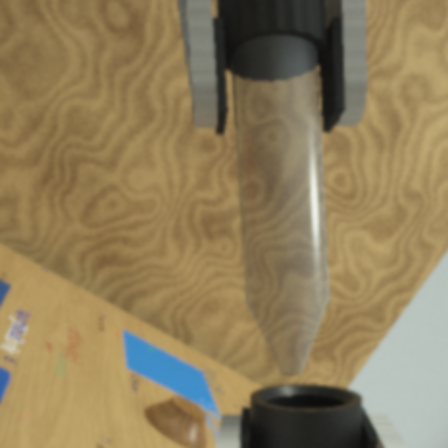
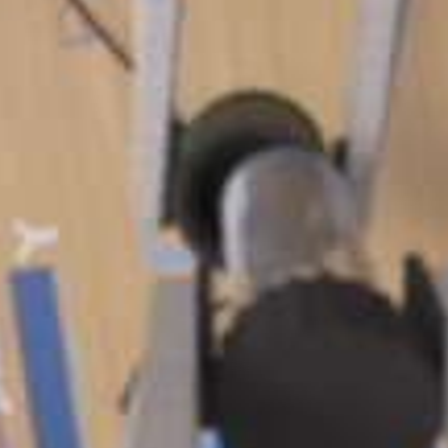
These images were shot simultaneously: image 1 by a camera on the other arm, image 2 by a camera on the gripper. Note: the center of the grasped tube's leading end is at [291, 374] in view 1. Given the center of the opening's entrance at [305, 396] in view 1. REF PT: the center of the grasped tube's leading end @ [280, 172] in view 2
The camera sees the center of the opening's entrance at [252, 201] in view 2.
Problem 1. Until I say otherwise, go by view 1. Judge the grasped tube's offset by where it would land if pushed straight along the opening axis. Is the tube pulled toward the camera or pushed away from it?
pulled
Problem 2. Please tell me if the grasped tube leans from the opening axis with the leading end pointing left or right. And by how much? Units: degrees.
Right, 4°
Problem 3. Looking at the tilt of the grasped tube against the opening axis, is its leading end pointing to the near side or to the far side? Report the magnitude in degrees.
Near side, 9°
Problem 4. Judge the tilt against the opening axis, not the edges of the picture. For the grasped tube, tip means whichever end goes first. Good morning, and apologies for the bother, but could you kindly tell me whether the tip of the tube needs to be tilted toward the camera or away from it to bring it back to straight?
Away
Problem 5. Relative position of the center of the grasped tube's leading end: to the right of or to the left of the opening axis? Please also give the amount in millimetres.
Left, 3.5 mm
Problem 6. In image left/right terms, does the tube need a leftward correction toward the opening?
No
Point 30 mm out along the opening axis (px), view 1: [308, 272]
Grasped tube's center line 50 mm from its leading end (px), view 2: [303, 294]
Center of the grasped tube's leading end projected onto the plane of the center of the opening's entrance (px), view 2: [279, 166]
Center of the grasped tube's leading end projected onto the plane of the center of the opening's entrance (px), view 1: [290, 402]
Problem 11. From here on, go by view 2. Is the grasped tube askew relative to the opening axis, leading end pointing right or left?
Left
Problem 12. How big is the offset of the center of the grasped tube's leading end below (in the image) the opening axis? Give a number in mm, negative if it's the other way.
-6.1
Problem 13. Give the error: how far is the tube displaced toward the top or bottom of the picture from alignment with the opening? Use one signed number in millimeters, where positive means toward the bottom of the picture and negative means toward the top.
-6.1 mm
